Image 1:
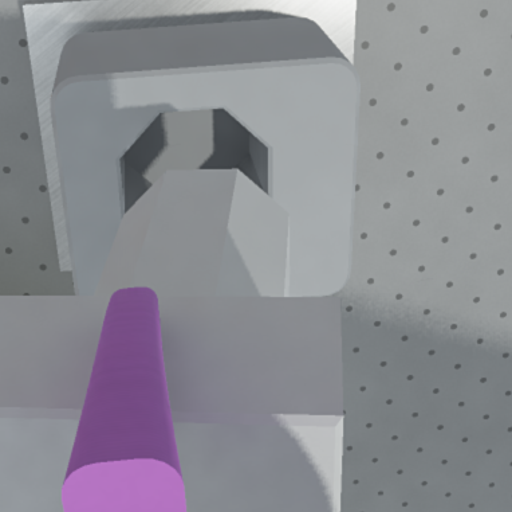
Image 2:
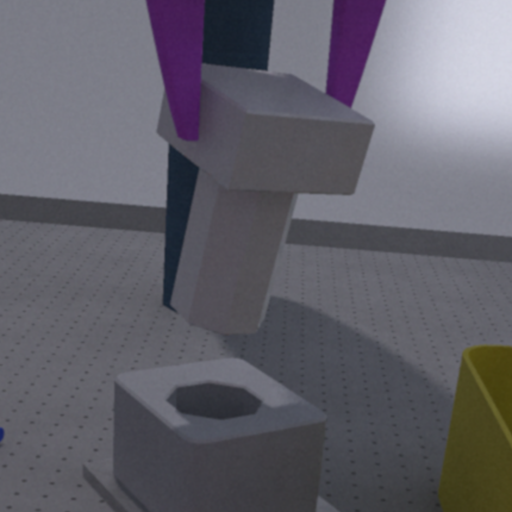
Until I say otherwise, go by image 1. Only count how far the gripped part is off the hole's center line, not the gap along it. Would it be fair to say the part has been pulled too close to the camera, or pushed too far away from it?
pulled

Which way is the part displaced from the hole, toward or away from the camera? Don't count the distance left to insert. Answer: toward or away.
toward

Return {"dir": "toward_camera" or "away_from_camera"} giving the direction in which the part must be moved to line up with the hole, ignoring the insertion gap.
{"dir": "away_from_camera"}

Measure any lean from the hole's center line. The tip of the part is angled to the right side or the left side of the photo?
It is angled to the right side.

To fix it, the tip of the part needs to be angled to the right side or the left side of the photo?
It needs to be angled to the left side.

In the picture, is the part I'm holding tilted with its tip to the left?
No

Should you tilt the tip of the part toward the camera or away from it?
away
